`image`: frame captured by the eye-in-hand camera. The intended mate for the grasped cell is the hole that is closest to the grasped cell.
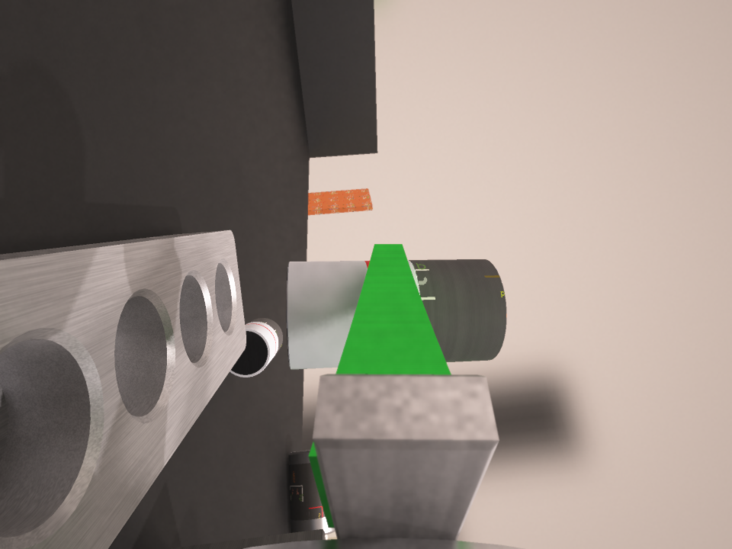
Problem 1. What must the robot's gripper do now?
Tilt the grasped cell's tail end 4 degrees up in the image and 4 degrees towards the camera, pivoting on its leading end. Shift the grasped cell 6.0 mm down in the image and 5.3 mm towards the camera. Then slide it straight in.
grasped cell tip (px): x=289, y=314
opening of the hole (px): x=149, y=354
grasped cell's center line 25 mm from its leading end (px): x=390, y=311
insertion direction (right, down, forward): [-0.99, 0.09, -0.07]
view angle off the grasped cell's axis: 87 degrees
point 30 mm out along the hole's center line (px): x=283, y=341
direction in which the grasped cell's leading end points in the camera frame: [-0.99, 0.02, -0.14]
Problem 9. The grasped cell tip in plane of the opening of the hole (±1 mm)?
no
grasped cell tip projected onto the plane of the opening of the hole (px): x=158, y=327
